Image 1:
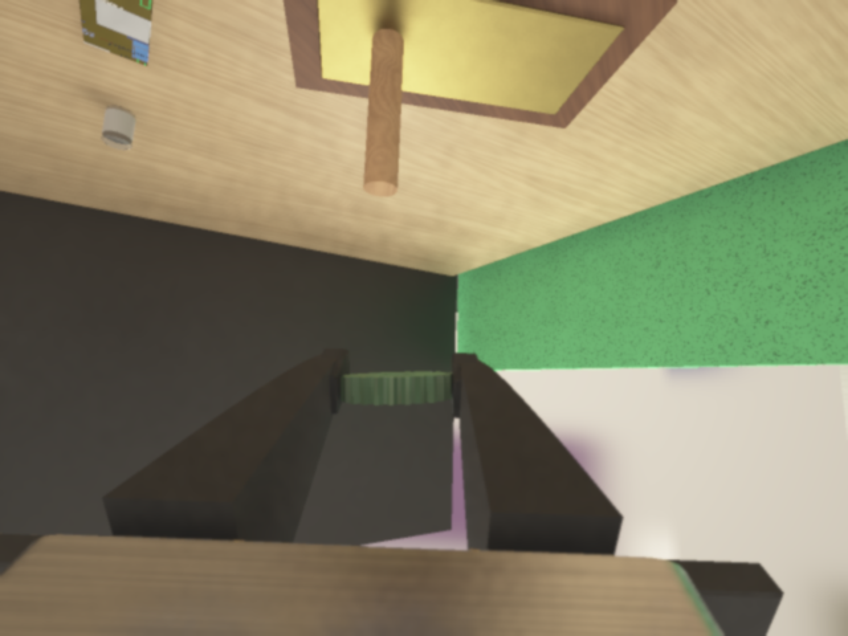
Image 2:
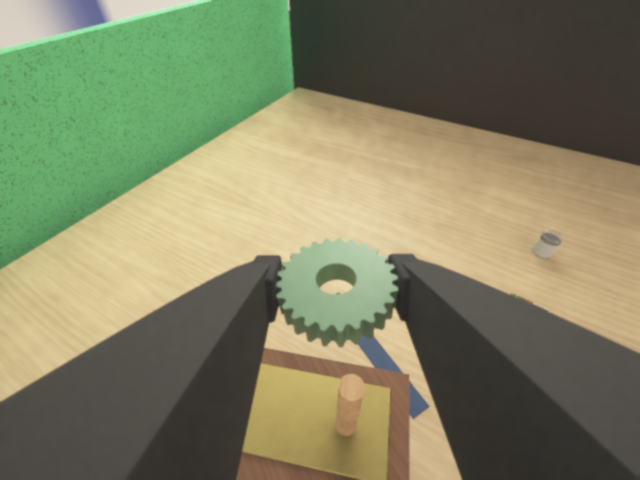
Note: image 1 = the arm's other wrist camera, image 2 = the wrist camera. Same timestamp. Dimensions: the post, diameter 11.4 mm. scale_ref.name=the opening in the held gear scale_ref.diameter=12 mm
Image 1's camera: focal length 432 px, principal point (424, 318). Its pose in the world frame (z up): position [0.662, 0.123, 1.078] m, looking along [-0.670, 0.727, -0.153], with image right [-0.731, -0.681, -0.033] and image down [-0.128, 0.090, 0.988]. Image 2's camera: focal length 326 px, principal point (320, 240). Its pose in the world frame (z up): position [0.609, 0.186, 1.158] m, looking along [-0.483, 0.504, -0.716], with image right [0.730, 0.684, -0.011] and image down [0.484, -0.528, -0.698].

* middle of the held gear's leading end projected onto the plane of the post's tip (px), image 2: (333, 373)
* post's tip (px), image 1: (380, 189)
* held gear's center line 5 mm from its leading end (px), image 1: (397, 389)
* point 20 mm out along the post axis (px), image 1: (377, 247)
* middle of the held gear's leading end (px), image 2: (336, 294)
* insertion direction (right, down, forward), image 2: [0.01, 0.70, 0.72]
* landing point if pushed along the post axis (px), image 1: (404, 197)
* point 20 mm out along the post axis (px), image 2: (354, 367)
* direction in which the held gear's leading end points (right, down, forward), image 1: [-0.02, -1.00, 0.08]
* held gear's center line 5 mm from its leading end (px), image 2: (336, 284)

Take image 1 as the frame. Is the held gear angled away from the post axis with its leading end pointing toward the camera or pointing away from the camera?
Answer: toward

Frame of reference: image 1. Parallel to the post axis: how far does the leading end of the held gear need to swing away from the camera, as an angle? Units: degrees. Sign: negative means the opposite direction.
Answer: 4
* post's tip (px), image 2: (351, 387)
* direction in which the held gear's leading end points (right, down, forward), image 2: [0.06, 0.74, 0.66]
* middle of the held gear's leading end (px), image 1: (397, 374)

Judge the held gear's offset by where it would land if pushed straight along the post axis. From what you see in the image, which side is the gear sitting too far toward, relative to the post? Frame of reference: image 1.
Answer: The right

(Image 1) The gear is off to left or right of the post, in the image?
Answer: Right

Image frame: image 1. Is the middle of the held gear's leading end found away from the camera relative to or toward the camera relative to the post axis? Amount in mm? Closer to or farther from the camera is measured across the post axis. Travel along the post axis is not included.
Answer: away, 5.0 mm

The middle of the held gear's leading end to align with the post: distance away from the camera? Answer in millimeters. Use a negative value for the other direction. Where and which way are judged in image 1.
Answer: -5.0

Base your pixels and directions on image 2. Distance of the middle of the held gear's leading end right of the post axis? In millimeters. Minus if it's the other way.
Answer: -8.5

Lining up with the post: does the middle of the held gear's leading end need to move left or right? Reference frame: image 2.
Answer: right

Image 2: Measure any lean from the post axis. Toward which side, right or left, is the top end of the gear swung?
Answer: left

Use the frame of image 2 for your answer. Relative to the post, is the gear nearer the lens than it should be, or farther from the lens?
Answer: Farther

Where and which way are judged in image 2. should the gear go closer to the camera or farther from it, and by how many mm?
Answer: closer to the camera, 4.6 mm
